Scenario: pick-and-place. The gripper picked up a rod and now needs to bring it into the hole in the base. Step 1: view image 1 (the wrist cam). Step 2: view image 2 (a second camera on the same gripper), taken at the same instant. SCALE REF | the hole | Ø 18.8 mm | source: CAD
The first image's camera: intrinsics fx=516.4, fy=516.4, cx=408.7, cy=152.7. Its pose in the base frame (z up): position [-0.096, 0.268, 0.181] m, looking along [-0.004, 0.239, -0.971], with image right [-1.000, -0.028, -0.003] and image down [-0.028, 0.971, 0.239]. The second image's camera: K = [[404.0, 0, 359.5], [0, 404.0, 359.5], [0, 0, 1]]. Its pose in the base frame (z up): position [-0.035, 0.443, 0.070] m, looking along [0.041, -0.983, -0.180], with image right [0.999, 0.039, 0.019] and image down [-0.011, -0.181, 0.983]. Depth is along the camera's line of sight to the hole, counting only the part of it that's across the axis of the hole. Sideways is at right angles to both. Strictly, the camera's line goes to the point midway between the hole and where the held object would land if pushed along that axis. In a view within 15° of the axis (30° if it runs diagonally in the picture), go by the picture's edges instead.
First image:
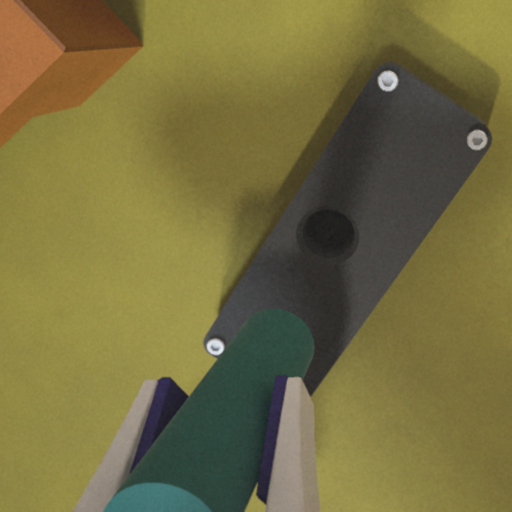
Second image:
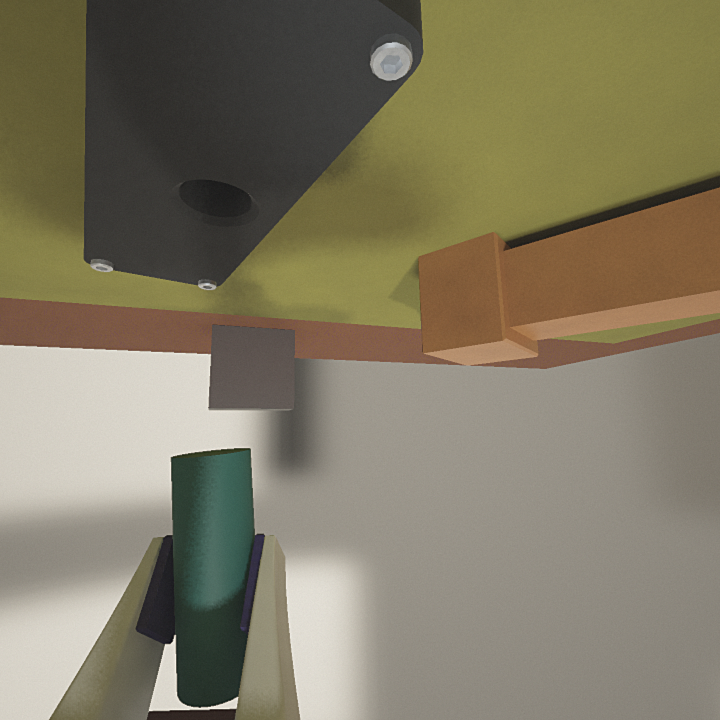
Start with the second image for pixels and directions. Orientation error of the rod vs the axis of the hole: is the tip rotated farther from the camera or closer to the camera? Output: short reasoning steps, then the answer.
If it were straight, the rod would be seen about 92° from end-on
It's seen about 94° from end-on
Its rear end leans 94 - 92 = 2° farther from the camera, so its tip points closer to the camera
So: Closer

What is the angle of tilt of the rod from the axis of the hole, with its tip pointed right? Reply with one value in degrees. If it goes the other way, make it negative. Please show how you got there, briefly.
Tip at (212, 452)
50 mm back along its center line: (220, 677)
If it were straight, that would be at (201, 686)
The difference has a component of 19.8 px right
At about 4.89 px/mm, that's 19.8 / 4.89 = 4.0 mm
Its rear end leans asin(4.0 / 50) = 5° that way, so its tip points left
So: -5
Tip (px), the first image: (276, 344)
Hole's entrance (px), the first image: (327, 236)
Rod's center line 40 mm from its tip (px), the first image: (196, 480)
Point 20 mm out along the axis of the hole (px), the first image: (317, 260)
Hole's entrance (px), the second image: (216, 205)
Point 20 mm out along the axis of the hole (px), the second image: (212, 275)
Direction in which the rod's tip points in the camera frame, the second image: [-0.08, -0.99, 0.12]
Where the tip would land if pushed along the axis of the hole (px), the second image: (223, 205)
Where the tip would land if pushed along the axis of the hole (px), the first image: (322, 235)

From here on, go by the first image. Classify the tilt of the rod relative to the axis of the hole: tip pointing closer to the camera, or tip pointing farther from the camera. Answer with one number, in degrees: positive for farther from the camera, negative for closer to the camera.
2

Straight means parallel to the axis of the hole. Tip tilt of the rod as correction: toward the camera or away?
As correction, the tip should be tilted 2° toward the camera.
